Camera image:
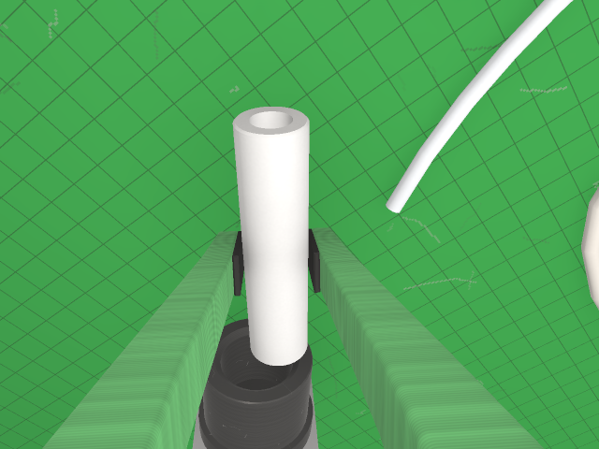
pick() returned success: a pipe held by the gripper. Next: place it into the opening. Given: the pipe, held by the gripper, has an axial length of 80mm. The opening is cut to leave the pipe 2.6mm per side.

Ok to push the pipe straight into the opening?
No. Tilt the pipe's tail end 3 degrees right, pivoting on its tip. Shift the pipe 0.7 cm left and 0.3 cm closer to the camera. Then slide it straight in.

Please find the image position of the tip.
(278, 343)

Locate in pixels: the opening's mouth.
(257, 356)

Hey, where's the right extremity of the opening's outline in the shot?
(293, 357)

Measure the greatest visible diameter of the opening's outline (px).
73 px

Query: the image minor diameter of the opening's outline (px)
56 px

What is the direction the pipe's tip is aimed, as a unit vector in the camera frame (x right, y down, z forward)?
[0.00, 0.83, 0.56]

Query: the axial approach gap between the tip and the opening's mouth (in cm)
0.3 cm

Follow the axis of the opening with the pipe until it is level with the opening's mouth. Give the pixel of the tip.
(278, 350)

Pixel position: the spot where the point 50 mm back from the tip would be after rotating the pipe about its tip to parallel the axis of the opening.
(285, 219)

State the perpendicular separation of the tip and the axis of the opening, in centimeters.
0.8 cm

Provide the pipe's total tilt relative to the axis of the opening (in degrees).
3 degrees
